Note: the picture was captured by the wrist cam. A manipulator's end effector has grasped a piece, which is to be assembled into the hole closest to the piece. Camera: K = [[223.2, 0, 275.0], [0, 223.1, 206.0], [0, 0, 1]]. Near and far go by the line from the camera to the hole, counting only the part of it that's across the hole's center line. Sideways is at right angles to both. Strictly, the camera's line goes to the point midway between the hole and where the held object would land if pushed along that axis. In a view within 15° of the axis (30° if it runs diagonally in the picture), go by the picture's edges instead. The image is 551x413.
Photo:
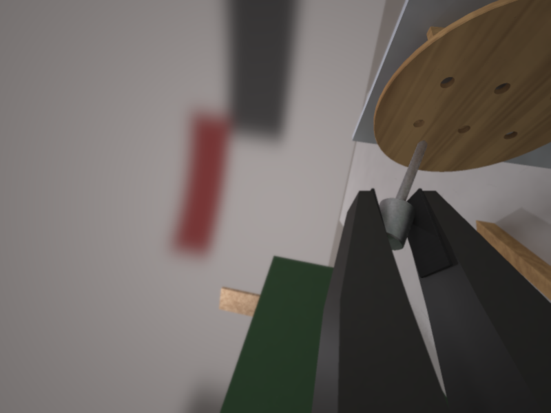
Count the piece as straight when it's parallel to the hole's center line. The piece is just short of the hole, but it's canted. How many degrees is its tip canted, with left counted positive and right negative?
-17.8°

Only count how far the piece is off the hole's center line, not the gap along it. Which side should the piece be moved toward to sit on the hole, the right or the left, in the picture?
left

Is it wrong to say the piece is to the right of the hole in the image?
No
